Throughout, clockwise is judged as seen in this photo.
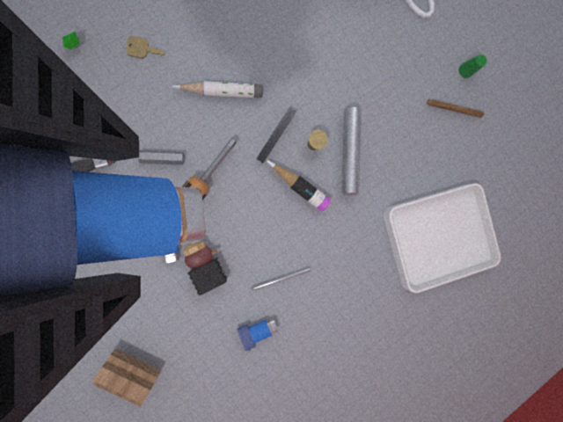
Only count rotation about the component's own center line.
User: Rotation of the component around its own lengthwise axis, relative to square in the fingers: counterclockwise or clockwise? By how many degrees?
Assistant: 10 degrees counterclockwise
